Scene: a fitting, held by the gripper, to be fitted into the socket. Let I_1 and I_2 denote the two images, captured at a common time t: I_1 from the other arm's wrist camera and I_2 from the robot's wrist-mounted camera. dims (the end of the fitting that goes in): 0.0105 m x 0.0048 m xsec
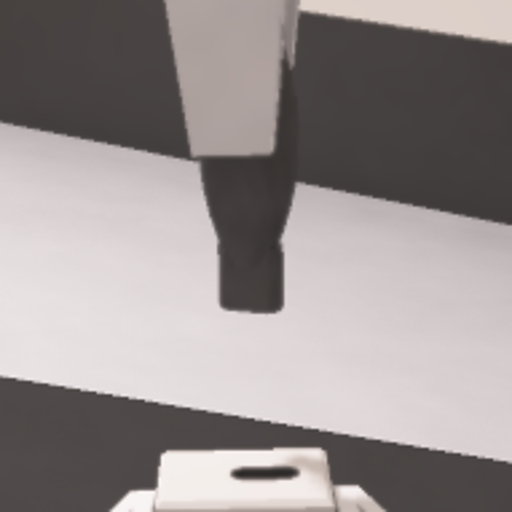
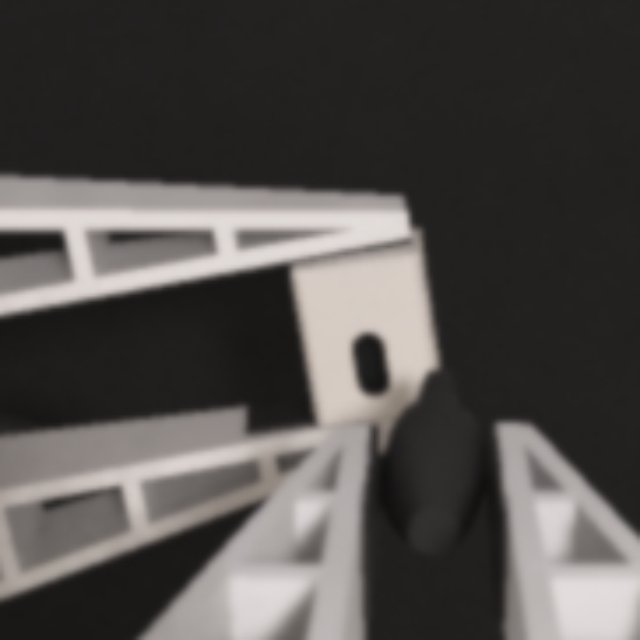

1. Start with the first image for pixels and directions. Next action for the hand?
Twist the fitting 24° counterclockwise, as seen from its back end. Move the fitting 1.8 mm right and 10.1 mm towards the camera. Then push it straight in.

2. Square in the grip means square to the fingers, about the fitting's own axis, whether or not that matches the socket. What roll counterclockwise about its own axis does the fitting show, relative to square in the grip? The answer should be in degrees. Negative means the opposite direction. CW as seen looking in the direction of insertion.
-17

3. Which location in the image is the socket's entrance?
[264, 473]

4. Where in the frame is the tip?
[251, 308]

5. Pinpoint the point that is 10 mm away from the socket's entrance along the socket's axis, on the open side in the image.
[264, 414]

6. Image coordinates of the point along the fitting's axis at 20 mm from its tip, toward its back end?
[249, 179]

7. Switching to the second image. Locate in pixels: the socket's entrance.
[371, 365]

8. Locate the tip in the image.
[432, 400]

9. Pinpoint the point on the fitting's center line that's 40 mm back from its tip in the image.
[433, 517]

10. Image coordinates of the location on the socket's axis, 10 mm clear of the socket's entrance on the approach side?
[368, 386]

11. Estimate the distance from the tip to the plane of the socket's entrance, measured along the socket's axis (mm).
23.9 mm

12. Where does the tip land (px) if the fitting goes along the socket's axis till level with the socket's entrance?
[432, 346]

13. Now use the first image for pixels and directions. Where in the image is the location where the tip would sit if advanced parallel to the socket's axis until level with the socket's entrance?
[253, 447]

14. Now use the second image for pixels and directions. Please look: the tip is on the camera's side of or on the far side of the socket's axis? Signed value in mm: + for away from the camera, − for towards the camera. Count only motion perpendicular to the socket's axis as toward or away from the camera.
-3.5
